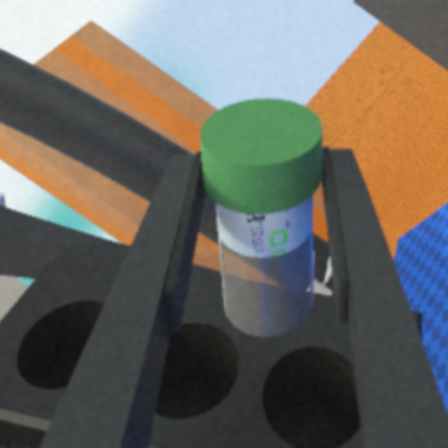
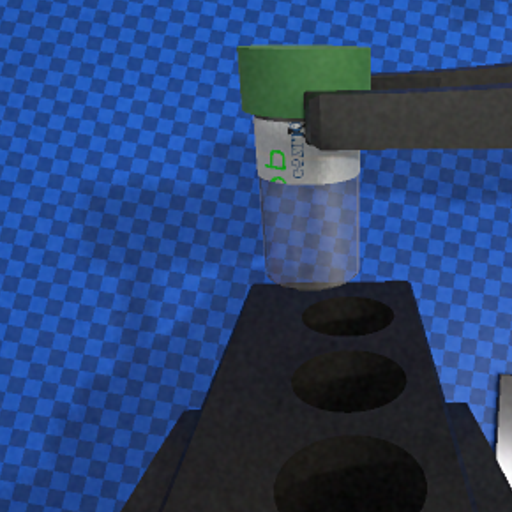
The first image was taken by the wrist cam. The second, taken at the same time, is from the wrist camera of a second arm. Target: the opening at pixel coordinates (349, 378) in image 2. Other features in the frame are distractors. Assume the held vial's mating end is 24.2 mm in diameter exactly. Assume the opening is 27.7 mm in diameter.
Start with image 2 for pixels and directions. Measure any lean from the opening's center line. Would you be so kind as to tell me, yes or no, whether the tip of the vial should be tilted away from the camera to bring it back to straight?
No
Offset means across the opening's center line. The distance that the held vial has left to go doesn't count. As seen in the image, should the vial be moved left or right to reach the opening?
Right
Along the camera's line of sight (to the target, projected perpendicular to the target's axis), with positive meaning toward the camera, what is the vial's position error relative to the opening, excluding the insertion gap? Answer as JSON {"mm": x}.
{"mm": -20.5}
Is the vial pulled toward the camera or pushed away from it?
pushed
